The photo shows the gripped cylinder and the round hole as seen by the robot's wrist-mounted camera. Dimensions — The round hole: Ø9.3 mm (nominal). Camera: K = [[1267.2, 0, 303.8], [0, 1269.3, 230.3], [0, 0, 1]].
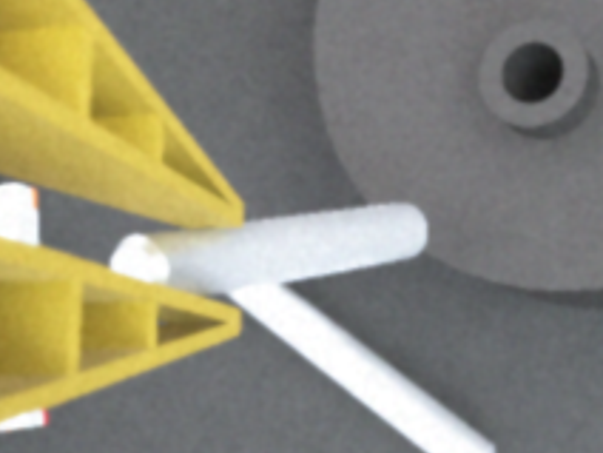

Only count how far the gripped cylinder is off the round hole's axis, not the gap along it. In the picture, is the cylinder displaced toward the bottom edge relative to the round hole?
Yes
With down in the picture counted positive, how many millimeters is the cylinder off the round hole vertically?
22 mm
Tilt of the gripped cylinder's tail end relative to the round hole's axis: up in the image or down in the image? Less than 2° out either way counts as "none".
Down
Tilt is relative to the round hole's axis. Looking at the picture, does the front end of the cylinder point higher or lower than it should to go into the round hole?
higher
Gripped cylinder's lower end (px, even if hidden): x=406, y=229
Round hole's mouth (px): x=532, y=72
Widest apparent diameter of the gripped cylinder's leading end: 40 px
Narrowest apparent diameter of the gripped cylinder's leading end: 34 px
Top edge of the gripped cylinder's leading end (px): x=404, y=210
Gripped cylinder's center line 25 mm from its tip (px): x=312, y=244
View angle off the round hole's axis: 20.3°
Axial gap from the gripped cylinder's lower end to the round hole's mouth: 1 mm
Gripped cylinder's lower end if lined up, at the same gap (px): x=530, y=71
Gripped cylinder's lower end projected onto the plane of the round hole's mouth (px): x=409, y=230
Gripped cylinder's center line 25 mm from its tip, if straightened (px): x=344, y=202
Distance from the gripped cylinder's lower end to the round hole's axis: 29 mm
